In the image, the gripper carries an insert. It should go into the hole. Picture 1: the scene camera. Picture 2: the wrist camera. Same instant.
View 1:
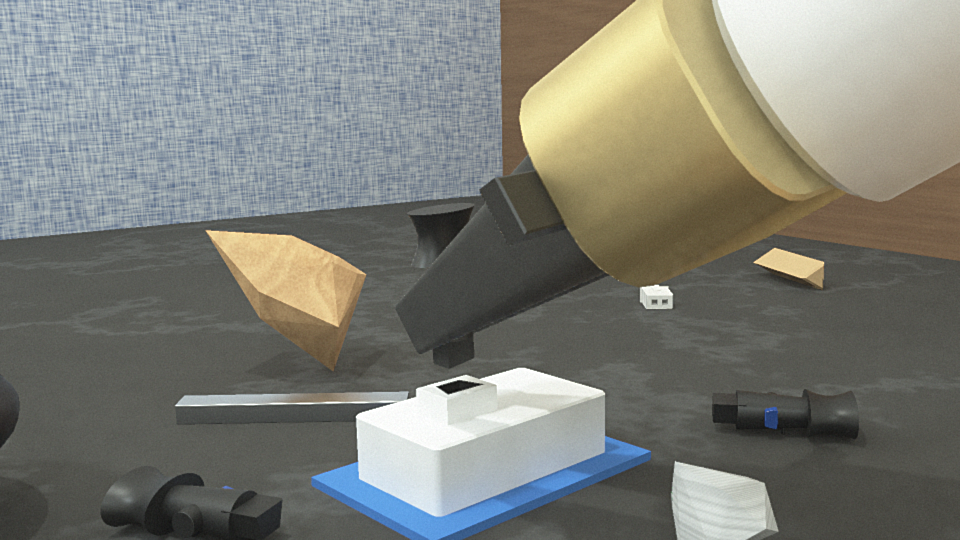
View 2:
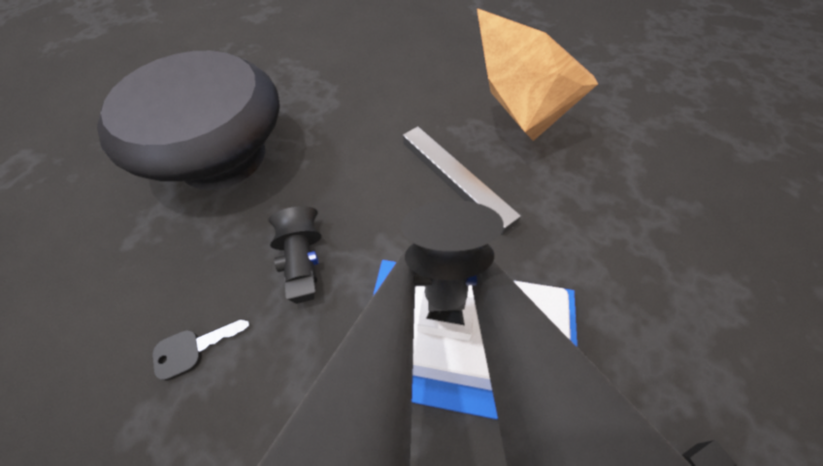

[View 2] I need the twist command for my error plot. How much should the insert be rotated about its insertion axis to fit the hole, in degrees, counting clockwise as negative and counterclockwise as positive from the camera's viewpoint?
-11.5°

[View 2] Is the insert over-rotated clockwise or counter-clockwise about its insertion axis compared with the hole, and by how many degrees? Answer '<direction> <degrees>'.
counter-clockwise 11.5

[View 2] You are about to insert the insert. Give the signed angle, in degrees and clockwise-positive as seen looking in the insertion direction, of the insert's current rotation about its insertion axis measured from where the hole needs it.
-11.5°

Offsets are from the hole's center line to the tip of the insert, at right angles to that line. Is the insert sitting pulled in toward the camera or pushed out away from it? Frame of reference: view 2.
Pushed out away from the camera, 0.6 mm.

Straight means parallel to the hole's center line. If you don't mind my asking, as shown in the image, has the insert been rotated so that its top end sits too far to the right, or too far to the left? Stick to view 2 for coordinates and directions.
Its top end sits 2.0° too far to the left.

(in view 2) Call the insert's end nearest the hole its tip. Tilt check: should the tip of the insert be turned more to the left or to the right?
left

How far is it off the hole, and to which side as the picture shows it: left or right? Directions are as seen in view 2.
1.2 mm to the left

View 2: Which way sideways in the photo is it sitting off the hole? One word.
left

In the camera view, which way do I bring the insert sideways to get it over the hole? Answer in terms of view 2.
To the right
